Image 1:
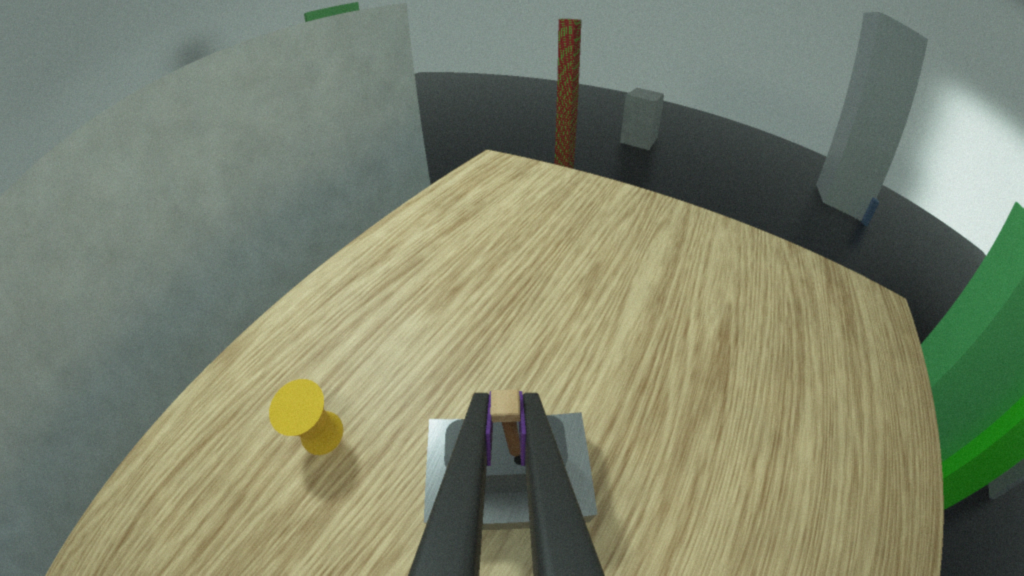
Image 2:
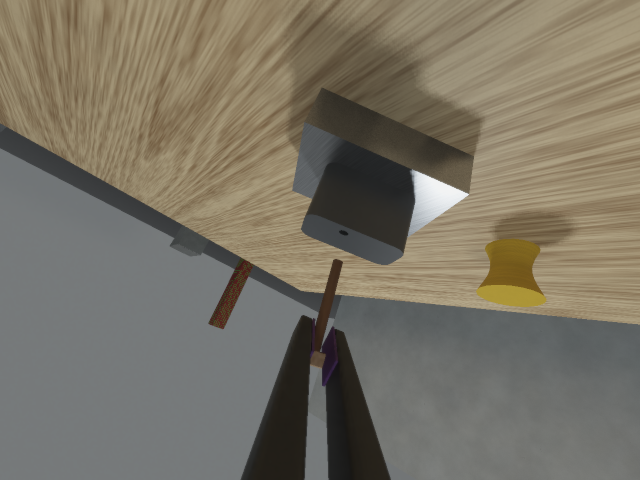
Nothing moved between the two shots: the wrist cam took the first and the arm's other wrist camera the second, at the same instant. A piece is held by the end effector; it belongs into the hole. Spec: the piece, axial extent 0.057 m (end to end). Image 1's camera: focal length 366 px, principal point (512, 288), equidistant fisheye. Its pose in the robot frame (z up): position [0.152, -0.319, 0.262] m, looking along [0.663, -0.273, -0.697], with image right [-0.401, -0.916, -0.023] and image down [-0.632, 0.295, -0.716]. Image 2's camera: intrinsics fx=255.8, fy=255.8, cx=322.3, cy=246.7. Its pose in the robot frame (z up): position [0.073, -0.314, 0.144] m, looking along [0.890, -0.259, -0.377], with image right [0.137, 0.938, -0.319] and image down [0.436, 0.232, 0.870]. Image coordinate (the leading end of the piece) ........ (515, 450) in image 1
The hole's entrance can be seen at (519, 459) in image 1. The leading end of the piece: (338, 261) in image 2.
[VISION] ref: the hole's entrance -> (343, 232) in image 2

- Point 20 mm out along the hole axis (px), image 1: (519, 446)
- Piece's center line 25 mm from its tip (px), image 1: (511, 433)
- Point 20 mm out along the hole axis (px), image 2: (333, 261)
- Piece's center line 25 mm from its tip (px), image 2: (327, 302)
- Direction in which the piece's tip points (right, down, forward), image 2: [0.26, -0.87, 0.42]
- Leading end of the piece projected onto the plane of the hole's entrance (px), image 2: (347, 233)
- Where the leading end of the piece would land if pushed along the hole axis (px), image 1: (515, 463)
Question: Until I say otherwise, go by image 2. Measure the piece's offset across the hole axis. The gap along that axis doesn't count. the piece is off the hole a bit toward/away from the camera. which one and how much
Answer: toward, 1.5 mm
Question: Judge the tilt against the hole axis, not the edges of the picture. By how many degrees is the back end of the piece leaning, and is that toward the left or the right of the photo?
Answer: 3.2°, toward the right.
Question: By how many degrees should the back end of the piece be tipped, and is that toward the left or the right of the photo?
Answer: 3.2°, toward the left.
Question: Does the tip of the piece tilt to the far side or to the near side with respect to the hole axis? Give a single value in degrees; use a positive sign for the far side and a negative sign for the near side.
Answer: +2.3
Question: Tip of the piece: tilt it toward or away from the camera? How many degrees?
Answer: Toward, 2.3°
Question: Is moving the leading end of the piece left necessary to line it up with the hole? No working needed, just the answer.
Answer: Yes
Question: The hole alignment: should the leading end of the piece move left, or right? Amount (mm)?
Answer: 2.3 mm left
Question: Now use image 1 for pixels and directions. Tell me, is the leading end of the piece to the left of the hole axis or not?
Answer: Yes
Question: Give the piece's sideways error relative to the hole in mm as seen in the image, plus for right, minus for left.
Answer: -2.0 mm
